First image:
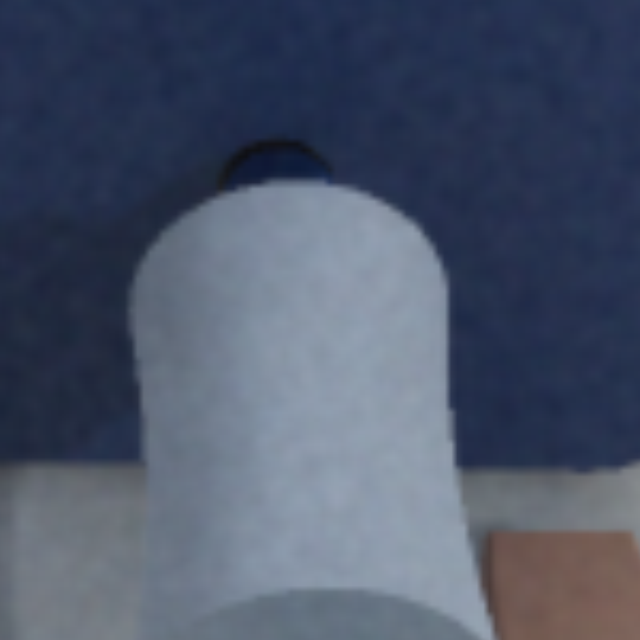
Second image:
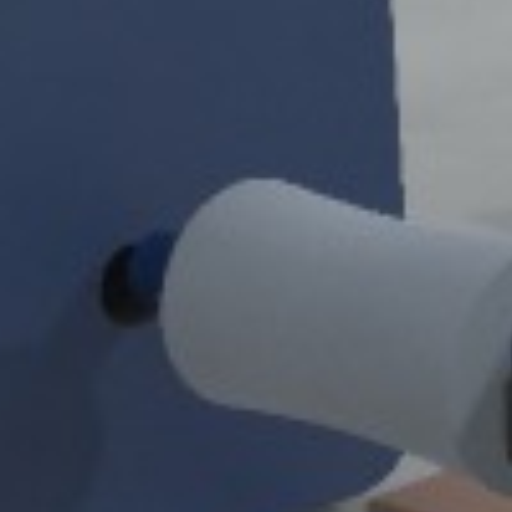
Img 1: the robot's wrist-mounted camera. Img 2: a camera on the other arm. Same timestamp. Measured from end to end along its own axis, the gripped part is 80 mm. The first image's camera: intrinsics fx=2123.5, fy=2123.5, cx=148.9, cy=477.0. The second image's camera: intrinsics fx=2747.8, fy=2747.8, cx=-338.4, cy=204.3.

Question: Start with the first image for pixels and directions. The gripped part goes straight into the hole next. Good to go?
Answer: No. Shift the gripped part 2 mm further from the camera. Then push it straight in.
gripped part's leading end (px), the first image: (279, 189)
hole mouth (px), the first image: (275, 186)
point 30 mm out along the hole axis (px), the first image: (280, 477)
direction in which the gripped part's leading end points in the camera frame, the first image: [0.00, -0.70, 0.71]
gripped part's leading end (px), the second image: (157, 267)
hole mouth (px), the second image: (134, 285)
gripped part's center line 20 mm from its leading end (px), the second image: (308, 308)
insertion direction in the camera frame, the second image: [-0.47, -0.14, 0.87]
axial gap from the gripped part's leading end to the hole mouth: 4 mm
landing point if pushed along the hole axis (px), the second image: (133, 261)
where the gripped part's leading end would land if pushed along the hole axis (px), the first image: (279, 159)
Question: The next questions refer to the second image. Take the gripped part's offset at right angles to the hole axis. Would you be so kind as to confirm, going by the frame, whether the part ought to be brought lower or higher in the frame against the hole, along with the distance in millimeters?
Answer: Lower, 2 mm
